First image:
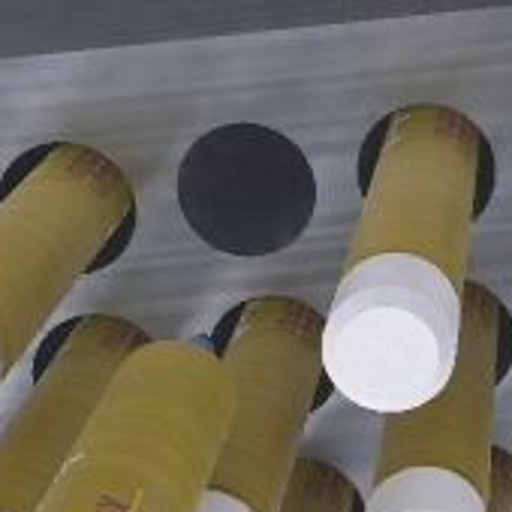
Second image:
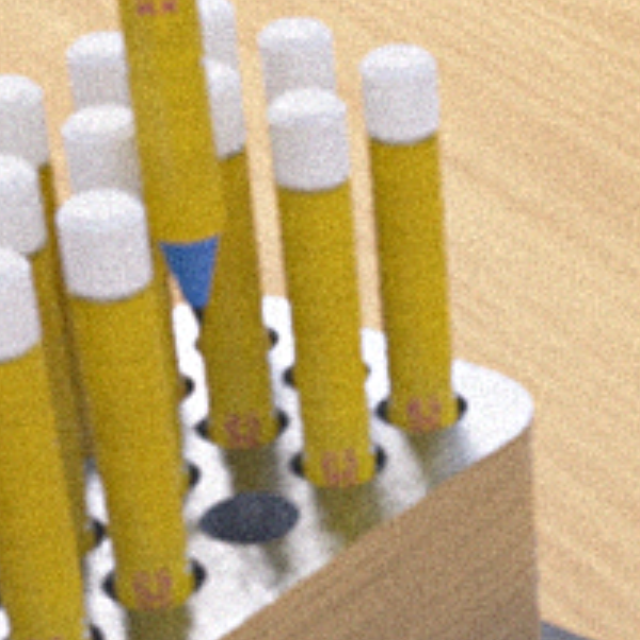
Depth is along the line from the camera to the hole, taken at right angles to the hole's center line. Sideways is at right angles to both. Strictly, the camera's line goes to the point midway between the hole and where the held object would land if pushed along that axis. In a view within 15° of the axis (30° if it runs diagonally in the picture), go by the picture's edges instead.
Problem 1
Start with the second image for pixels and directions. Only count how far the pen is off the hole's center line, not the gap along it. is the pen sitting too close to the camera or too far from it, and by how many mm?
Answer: too far from the camera, 4 mm

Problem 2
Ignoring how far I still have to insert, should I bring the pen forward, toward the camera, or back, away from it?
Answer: I should bring it forward.

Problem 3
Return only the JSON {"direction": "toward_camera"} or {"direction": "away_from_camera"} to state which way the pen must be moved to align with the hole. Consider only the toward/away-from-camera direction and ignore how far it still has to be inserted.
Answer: {"direction": "toward_camera"}

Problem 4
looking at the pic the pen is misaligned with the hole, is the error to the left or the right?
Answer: to the left

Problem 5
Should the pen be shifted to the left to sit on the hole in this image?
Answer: No

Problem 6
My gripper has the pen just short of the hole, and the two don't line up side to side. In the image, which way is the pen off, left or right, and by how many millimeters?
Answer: Left, 3 mm
